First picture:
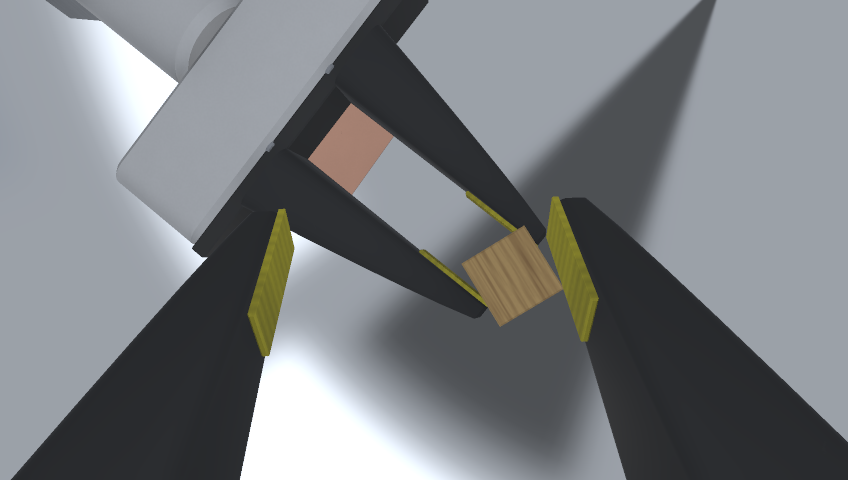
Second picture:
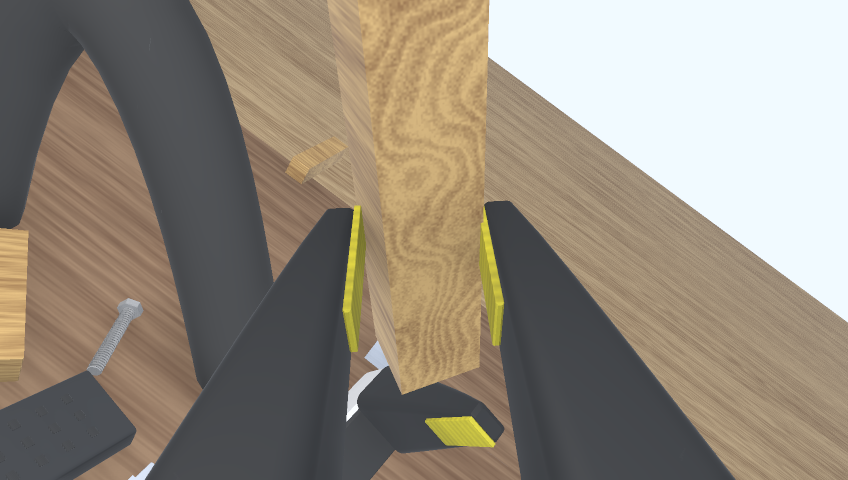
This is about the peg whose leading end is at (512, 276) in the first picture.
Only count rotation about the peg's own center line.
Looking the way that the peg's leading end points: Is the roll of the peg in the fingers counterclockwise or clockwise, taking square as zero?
Counterclockwise
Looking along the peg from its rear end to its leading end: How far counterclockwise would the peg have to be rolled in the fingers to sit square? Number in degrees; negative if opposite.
-20
